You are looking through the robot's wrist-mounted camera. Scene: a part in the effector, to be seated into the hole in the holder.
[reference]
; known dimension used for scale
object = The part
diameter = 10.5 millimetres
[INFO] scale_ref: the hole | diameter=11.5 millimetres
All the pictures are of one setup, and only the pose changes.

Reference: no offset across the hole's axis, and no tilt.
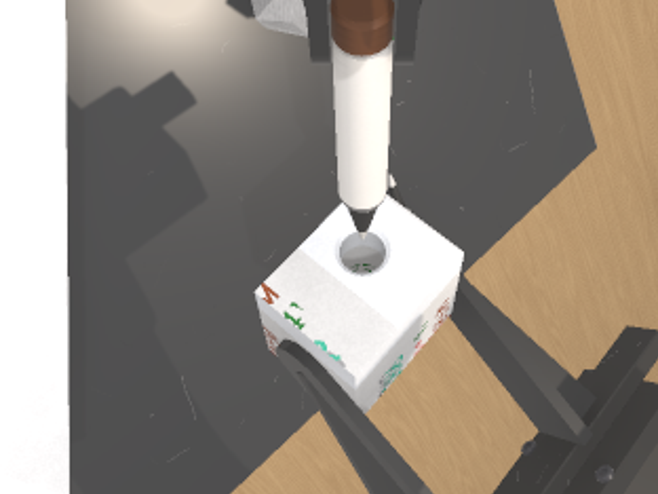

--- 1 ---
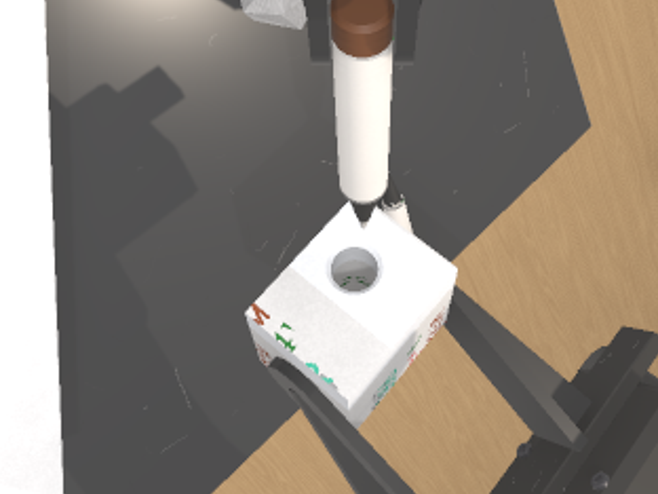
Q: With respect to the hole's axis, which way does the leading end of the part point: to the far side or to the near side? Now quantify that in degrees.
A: Near side, 1°

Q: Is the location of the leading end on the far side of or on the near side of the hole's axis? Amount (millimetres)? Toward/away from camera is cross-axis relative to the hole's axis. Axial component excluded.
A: Far side, 8.5 mm

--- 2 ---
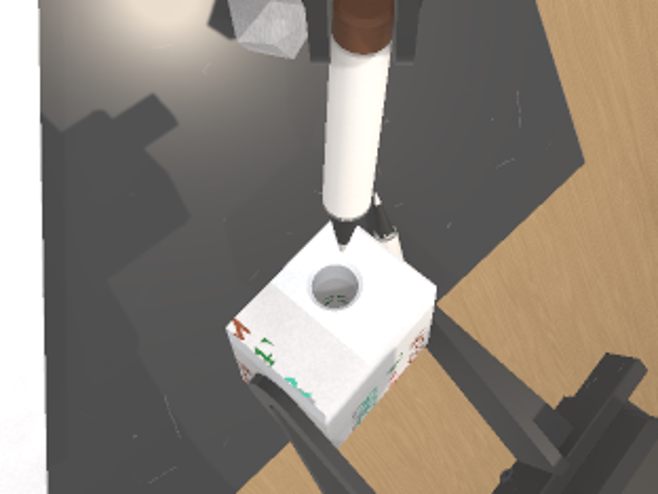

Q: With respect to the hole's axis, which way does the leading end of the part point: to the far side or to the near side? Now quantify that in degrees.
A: Near side, 3°

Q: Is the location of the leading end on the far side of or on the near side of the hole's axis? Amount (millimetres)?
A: Far side, 3.7 mm
